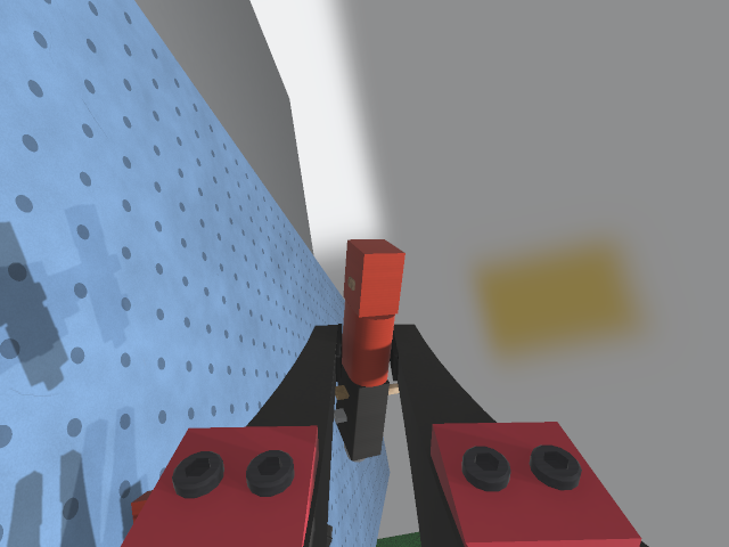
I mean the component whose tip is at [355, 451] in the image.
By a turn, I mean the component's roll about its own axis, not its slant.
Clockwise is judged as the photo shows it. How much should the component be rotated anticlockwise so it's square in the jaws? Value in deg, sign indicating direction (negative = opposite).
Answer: -19

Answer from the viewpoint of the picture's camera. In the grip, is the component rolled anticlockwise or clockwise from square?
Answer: Anticlockwise

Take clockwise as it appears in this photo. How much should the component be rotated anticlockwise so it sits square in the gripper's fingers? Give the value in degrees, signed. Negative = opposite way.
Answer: -19

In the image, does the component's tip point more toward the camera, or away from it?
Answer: Away

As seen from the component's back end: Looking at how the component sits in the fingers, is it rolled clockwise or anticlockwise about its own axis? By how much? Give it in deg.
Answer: 19° anticlockwise
